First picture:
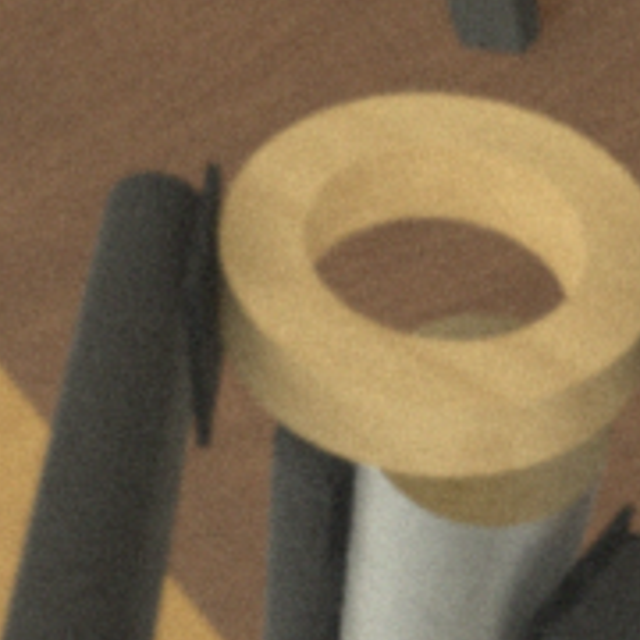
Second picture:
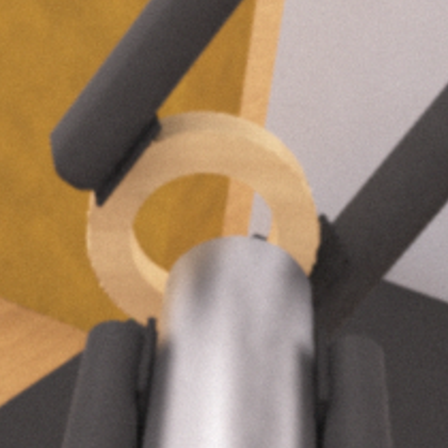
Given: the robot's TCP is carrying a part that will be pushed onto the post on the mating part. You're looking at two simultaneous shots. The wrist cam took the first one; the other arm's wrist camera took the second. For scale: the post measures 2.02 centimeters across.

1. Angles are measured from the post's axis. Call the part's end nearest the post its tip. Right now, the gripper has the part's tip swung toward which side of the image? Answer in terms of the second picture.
Right
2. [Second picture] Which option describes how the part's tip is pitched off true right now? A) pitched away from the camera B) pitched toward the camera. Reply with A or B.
B
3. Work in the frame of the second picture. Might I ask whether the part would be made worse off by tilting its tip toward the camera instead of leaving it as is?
Yes
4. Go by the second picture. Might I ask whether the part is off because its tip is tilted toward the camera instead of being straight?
Yes
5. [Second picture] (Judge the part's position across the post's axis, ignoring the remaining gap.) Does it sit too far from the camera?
No.
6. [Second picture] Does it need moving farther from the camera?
Yes.
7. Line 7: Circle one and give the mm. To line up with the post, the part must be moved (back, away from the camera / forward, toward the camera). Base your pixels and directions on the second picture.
Back, away from the camera, 1.3 mm
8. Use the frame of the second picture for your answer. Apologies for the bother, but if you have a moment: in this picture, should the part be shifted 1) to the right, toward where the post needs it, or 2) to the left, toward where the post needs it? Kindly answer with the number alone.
1
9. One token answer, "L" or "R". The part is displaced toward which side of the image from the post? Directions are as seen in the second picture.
L
